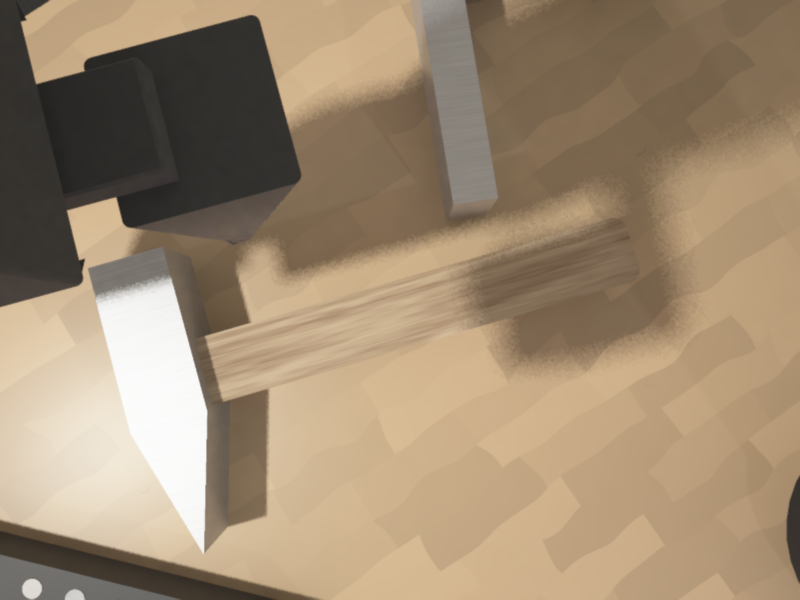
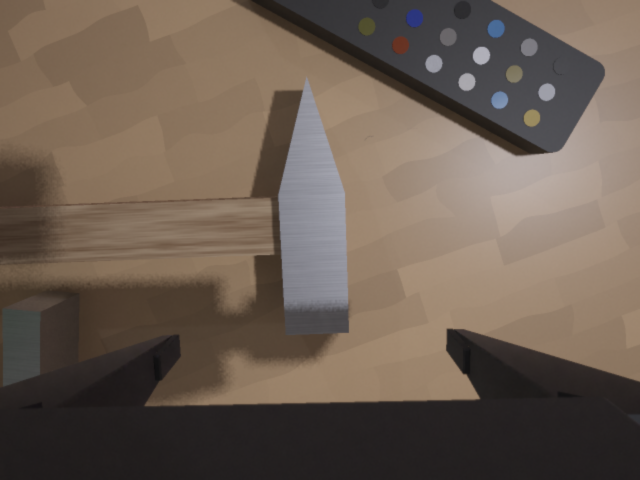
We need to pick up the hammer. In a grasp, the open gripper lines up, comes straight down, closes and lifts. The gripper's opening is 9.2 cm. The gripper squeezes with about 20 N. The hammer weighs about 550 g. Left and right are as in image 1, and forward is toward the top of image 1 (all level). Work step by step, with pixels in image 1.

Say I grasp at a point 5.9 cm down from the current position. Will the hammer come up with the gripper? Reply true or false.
Open fingertips: (46, 321) and (273, 258)
Their height above the table: 0.5 cm
Way in: clear.
The fingers overlap it by 2.2 cm from their tips.
Width at the pads: 2.6 cm
Once gripped, the pads press on it head-on.
Weight: about 550 g
Center of mass: (194, 365), 3.4 cm horizontally from the middle of where it's gripped
The pads can hold that.
Answer: true
